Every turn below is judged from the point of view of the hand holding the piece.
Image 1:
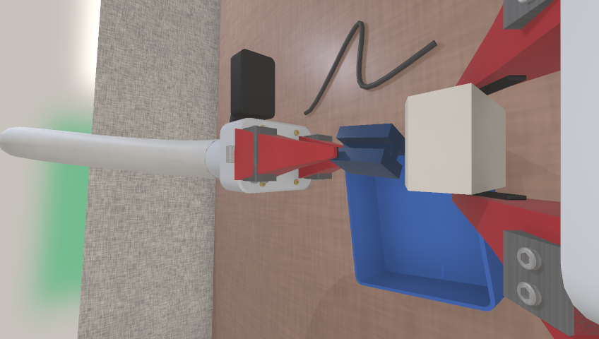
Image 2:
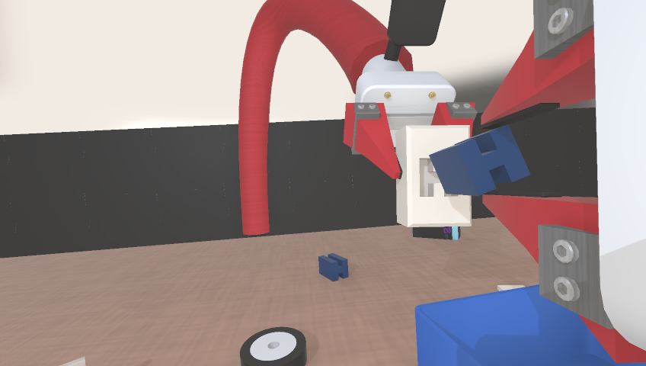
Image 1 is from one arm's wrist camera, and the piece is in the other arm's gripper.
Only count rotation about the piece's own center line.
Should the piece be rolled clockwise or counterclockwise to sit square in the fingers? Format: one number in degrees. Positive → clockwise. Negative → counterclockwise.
22
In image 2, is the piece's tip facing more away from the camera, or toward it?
Away
